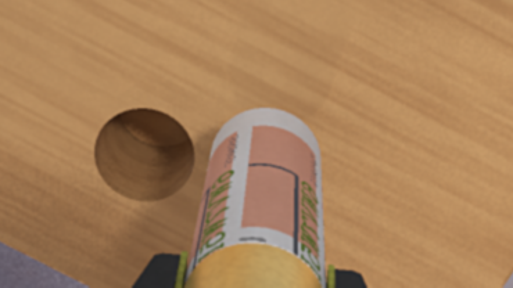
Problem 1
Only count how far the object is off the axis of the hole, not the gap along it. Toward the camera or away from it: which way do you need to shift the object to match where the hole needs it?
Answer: Away

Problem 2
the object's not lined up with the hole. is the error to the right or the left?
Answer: to the right
